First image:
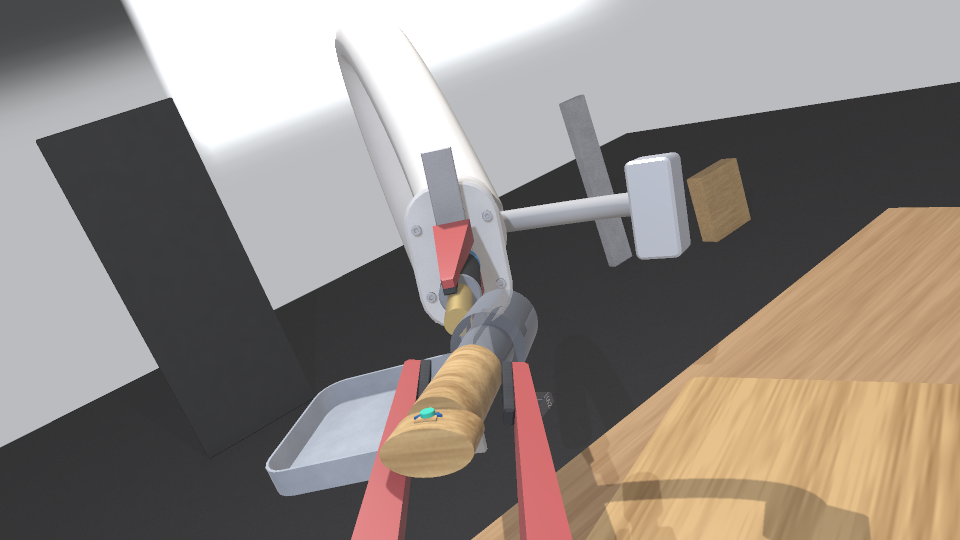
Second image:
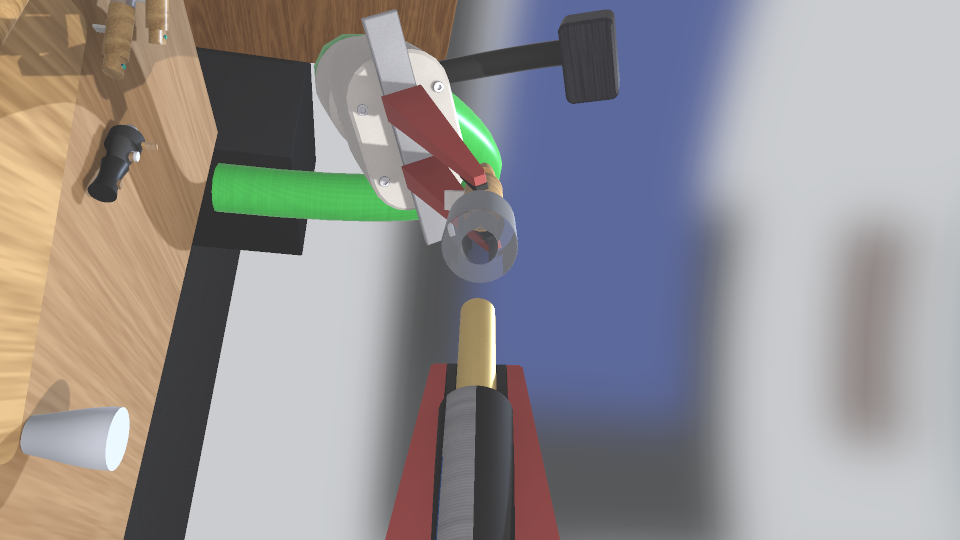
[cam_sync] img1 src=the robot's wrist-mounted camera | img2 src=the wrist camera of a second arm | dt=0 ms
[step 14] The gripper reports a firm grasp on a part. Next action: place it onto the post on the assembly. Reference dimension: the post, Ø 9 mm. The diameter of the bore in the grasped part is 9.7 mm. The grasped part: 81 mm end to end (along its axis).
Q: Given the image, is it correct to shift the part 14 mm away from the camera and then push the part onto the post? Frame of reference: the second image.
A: No. Swing the part's rear end 13° towards the camera, pivoting on its leading end. Then make that move, and slide it straight on.
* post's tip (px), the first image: (458, 322)
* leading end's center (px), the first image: (504, 321)
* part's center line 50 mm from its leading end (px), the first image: (465, 386)
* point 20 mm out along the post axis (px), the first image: (456, 341)
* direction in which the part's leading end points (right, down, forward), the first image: [0.21, -0.21, 0.95]
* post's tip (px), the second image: (477, 312)
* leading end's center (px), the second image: (479, 247)
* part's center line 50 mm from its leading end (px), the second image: (482, 204)
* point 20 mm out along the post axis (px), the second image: (478, 272)
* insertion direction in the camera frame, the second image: [-0.01, 0.51, -0.86]
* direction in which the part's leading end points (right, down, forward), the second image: [-0.02, 0.31, -0.95]
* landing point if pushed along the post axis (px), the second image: (479, 266)
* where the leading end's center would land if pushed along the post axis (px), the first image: (502, 313)
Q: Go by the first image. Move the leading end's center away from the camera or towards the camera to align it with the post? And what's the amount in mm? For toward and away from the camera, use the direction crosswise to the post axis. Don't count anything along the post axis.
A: away, 2 mm
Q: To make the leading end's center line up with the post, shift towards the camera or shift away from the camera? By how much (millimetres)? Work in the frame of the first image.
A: away, 2 mm
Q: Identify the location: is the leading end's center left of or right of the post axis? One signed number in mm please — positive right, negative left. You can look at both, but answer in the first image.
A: 14
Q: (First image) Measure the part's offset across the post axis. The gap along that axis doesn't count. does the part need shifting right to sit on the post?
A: no
